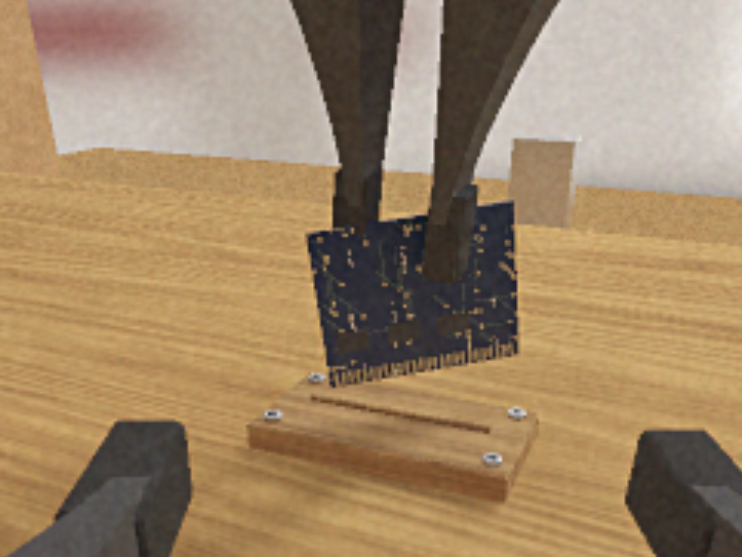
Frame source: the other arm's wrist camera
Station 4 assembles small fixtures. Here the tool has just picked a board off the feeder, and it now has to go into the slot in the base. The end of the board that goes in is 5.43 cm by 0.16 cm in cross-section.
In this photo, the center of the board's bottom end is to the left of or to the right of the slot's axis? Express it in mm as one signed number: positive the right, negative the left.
8.3
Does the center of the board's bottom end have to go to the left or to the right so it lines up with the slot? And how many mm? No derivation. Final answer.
8.3 mm left
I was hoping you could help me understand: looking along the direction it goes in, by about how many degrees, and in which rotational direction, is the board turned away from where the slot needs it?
32° counterclockwise
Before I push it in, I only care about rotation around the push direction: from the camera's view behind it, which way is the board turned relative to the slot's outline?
Counterclockwise
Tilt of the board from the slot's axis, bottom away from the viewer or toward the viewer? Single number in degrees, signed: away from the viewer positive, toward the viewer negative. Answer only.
-3
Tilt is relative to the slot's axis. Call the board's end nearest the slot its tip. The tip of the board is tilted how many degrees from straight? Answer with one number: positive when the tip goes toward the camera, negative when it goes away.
+3°
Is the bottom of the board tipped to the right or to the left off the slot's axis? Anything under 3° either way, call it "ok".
Right
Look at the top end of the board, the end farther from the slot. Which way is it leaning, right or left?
Left
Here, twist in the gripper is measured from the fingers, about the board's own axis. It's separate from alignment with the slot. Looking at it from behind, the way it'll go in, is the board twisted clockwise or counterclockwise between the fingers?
counterclockwise
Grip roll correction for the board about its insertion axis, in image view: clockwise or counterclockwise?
clockwise
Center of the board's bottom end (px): (425, 370)
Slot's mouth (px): (395, 412)
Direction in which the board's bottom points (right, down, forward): [0.13, 0.87, 0.47]
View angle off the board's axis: 69°
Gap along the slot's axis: 12.9 mm
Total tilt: 8°
